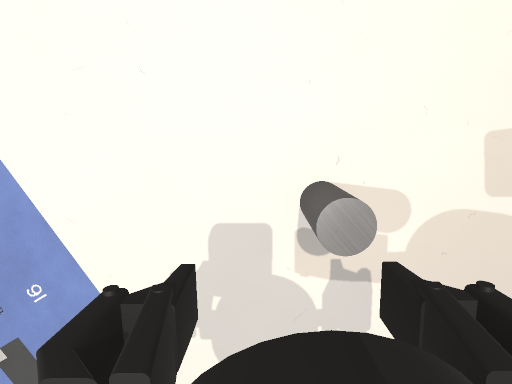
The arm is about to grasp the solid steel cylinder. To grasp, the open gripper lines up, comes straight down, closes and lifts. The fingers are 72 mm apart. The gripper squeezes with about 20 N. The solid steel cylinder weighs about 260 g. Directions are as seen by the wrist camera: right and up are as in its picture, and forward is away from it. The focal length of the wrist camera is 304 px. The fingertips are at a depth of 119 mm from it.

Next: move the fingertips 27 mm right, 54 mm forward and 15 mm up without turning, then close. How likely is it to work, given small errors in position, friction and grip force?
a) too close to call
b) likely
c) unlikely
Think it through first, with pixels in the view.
Open fingertips: [262, 234] and [389, 232]
Their height above the table: 24 mm
Way in: clear.
The fingers overlap it by 34 mm from their tips.
Width at the pads: 27 mm
Once gripped, the pads press on it about 5° from head-on.
Weight: about 260 g
Center of mass: [331, 212], 9 mm horizontally from the middle of where it's gripped
The pads can hold that.
Answer: b

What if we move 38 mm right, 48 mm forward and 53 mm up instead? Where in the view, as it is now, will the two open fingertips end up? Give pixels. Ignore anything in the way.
[283, 167] and [414, 165]

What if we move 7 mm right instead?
[213, 292] and [397, 290]

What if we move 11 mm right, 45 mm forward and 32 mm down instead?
[232, 324] and [366, 323]

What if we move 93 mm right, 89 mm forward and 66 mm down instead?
[356, 344] and [462, 343]
